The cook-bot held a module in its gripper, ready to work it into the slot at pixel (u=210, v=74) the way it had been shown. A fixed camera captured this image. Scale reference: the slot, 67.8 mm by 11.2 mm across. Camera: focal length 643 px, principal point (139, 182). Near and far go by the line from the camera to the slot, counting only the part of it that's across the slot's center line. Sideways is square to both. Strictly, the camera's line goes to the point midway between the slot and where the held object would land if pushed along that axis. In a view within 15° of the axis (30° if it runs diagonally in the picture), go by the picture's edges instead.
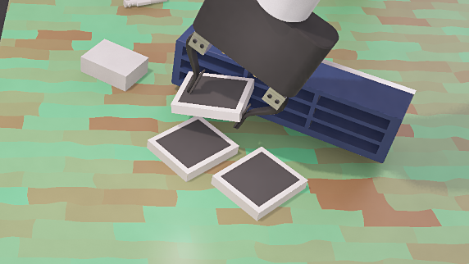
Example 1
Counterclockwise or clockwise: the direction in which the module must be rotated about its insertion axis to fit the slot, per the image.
clockwise
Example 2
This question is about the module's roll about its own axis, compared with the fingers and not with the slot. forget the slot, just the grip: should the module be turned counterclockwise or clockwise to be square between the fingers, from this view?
clockwise
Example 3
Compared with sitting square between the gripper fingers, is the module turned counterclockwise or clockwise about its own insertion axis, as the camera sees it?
Counterclockwise
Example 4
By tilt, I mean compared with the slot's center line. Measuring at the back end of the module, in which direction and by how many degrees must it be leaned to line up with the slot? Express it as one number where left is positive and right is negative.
+8°
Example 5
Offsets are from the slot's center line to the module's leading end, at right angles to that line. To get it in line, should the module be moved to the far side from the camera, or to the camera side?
To the far side from the camera, 8.6 mm.
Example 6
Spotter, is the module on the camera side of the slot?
Yes
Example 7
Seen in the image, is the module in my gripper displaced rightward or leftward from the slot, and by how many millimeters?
Rightward, 11.5 mm
